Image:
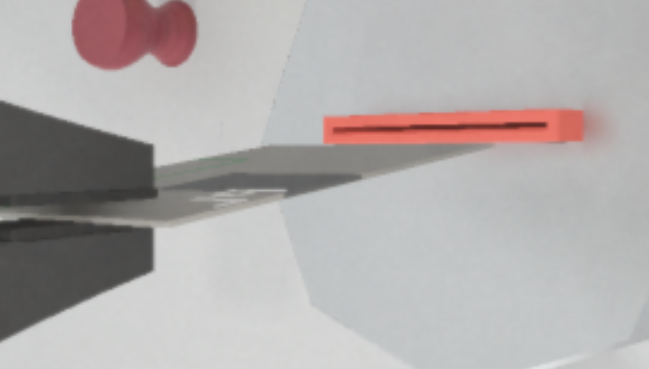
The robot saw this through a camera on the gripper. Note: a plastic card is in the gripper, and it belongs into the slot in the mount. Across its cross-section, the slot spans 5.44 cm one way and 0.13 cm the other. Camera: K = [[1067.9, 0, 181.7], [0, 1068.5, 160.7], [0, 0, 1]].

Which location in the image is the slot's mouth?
(430, 127)
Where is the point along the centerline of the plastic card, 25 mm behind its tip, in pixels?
(296, 162)
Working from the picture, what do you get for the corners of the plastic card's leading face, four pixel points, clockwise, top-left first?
(275, 145), (488, 142), (488, 147), (276, 149)
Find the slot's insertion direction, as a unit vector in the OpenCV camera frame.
[0.70, 0.00, 0.72]
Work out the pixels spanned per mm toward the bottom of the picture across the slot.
4.5
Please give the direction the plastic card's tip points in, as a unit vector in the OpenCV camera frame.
[0.70, -0.13, 0.70]
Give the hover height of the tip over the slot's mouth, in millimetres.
28
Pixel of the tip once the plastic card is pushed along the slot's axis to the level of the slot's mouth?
(445, 147)
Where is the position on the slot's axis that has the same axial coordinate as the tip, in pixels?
(357, 124)
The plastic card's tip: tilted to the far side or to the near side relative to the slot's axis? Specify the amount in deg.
0°
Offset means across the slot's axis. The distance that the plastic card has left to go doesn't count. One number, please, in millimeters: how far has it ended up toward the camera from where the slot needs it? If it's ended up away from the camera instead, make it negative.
+4 mm
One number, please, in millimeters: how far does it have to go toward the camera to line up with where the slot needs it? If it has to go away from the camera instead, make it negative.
-4 mm
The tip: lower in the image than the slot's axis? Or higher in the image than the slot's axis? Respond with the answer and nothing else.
lower
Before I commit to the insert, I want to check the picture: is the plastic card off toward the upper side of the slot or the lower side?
It's off toward the lower side in the picture.
